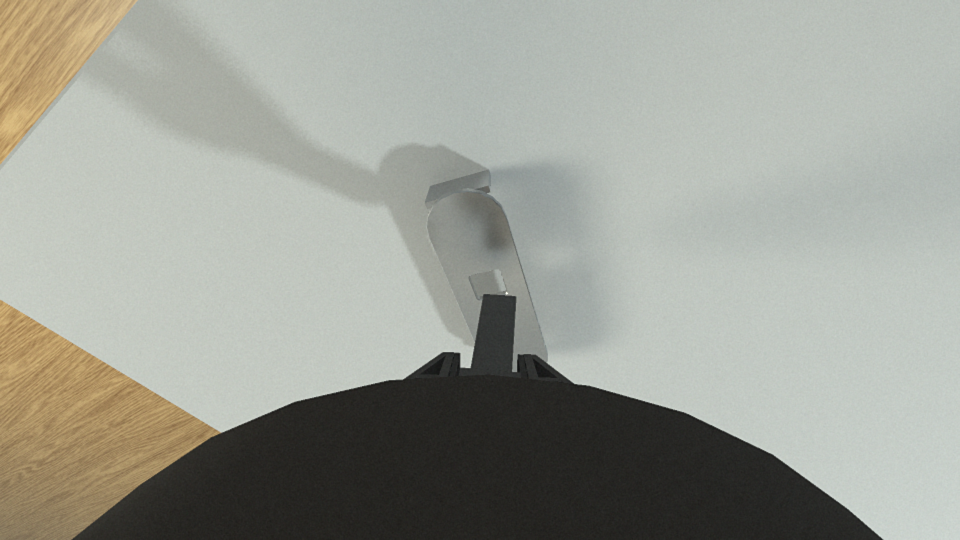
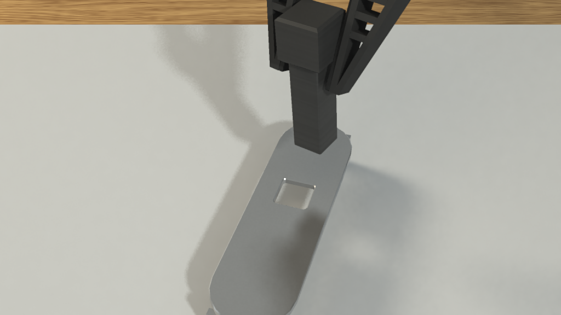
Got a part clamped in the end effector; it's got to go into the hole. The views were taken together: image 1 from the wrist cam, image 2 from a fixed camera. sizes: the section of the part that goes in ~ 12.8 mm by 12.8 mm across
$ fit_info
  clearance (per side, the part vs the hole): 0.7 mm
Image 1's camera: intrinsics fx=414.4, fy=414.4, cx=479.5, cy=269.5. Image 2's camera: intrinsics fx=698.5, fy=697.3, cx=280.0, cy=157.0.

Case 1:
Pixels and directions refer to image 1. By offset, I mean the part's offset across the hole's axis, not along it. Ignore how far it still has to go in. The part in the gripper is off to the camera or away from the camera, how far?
To the camera, 8.7 mm.
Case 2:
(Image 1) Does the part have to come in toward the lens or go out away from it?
out
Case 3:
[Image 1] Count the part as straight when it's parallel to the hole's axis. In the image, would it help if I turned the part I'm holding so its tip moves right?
No
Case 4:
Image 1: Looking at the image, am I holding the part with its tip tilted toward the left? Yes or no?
No
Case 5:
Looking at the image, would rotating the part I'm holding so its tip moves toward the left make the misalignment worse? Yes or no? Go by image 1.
No
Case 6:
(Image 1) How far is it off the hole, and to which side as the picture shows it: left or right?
4.7 mm to the right
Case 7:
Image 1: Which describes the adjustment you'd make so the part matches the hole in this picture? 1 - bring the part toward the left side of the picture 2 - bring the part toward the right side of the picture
1
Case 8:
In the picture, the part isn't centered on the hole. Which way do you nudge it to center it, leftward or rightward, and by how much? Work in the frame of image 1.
Leftward, 4.7 mm
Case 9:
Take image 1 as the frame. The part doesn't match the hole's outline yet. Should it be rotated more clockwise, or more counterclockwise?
It should be rotated more counterclockwise.
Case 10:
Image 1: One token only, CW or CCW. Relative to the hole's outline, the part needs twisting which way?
CCW
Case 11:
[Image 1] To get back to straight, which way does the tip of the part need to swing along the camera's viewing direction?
Toward the camera
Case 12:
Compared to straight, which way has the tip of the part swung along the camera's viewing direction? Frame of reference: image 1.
Away from the camera
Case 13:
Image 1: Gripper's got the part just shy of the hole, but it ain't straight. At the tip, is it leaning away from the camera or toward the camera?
Away
